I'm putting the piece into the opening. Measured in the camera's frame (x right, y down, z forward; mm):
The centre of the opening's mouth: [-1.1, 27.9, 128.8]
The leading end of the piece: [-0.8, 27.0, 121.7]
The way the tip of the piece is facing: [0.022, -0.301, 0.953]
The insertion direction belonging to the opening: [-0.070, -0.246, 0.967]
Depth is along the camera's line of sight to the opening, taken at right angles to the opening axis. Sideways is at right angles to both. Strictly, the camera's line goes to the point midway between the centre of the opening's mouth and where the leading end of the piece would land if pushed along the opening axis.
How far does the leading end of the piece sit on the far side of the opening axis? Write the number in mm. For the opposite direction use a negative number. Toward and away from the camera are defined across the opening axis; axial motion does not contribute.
-2.6
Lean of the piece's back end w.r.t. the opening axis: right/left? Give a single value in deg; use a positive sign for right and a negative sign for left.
-6
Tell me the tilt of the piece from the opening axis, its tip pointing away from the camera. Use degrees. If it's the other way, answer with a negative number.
-3
